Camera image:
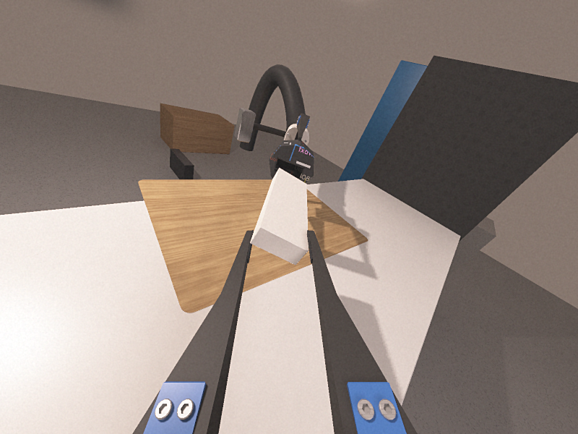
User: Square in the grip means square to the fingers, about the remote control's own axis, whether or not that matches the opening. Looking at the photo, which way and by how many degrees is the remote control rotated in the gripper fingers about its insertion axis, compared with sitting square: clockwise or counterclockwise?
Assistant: clockwise, 30°
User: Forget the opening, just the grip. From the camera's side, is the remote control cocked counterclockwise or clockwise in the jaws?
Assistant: clockwise
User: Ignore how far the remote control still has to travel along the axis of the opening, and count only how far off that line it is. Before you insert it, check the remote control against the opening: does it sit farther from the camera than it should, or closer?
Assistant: Closer
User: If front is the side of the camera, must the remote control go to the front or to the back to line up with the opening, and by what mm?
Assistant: To the back, 5 mm.
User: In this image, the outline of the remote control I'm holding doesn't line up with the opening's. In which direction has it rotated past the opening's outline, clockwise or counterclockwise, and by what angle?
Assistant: Clockwise, 11°.
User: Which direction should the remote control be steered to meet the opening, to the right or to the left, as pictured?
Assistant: It should be steered to the left.
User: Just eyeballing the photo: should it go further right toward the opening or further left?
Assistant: It should go further left.
